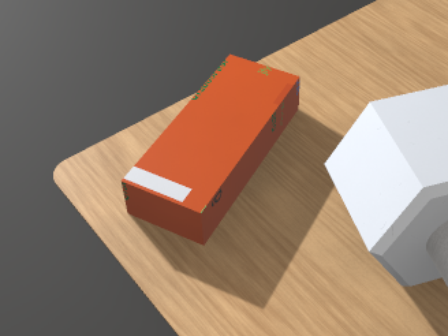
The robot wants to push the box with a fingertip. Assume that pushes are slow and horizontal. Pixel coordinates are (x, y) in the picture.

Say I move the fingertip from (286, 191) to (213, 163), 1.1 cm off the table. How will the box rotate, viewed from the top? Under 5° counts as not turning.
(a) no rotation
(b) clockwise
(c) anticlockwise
b
